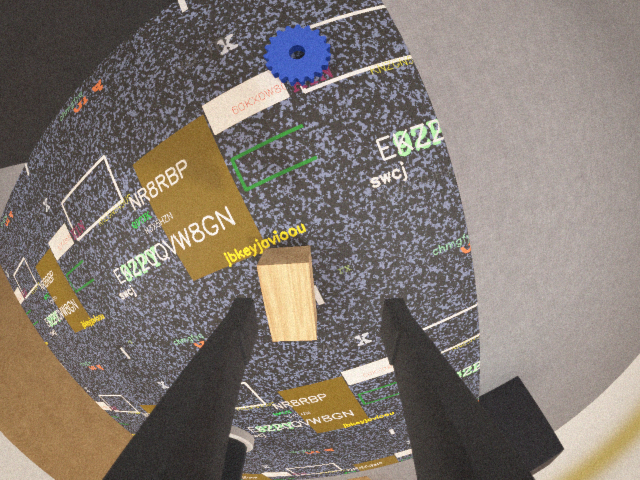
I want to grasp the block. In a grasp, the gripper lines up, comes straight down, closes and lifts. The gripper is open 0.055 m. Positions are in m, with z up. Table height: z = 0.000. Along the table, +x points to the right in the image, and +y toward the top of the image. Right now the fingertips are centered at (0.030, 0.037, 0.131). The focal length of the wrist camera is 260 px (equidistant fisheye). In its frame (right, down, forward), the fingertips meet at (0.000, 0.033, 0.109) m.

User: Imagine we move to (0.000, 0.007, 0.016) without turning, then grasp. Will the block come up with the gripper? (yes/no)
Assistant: yes

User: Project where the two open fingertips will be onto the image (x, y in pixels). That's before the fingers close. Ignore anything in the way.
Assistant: (255, 263) and (316, 263)

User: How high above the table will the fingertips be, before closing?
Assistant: 0.016 m
